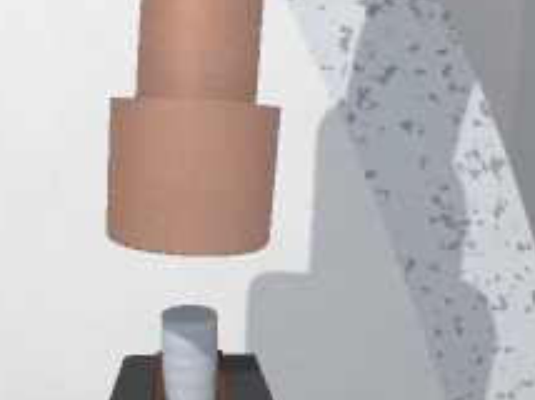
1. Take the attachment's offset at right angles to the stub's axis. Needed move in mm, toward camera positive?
-6.7 mm
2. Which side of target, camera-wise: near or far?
Near.
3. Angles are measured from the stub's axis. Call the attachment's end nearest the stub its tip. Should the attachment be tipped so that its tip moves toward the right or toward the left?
Its tip should move toward the right.
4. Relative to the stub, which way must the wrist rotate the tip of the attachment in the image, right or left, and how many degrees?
Right, 4 degrees
